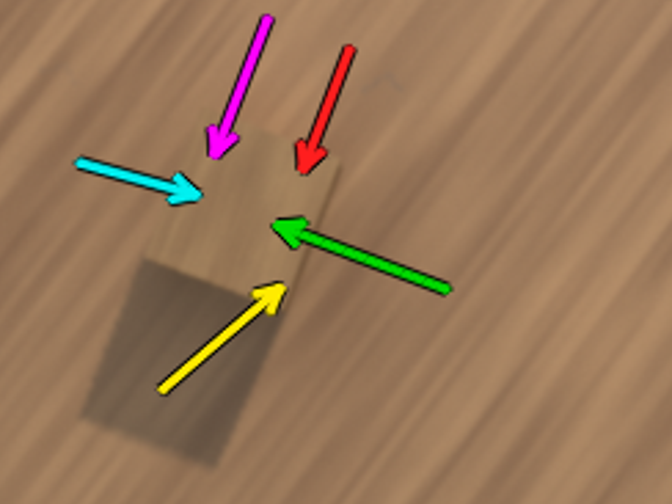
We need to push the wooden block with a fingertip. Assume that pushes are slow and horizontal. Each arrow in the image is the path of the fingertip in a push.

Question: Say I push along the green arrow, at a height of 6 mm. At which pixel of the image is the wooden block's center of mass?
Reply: [245, 212]

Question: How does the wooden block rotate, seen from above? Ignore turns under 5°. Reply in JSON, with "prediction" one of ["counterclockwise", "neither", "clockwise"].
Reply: {"prediction": "neither"}
